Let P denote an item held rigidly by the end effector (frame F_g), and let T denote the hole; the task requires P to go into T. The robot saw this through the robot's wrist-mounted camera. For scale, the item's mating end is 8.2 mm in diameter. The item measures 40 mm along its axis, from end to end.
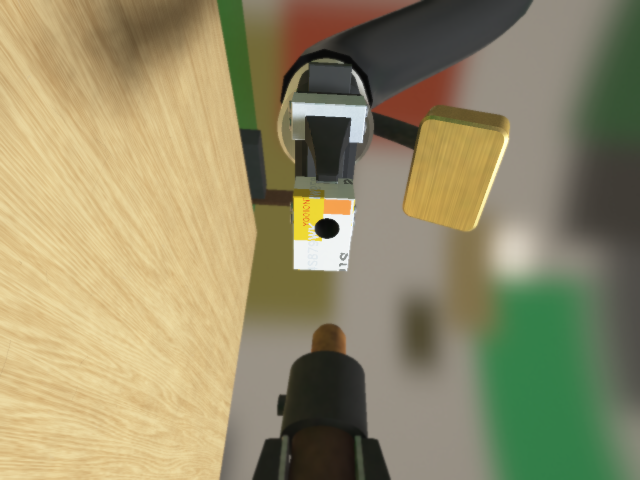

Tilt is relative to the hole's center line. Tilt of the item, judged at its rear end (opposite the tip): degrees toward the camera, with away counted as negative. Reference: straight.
4°

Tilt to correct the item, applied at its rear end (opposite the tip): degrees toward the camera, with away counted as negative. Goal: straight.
-4°

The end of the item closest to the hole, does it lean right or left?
It leans right.

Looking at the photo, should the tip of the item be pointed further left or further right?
It should be pointed further left.

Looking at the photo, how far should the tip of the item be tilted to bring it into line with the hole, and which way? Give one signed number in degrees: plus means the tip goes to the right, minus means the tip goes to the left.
-3°

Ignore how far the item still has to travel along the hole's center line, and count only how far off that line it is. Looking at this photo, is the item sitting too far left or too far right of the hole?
It's sitting too far right.

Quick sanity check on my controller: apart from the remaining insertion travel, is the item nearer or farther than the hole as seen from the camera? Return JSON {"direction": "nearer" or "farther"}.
{"direction": "nearer"}

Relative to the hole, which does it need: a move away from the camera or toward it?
away

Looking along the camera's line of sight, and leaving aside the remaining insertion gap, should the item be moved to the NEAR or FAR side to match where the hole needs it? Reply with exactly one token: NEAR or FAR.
FAR
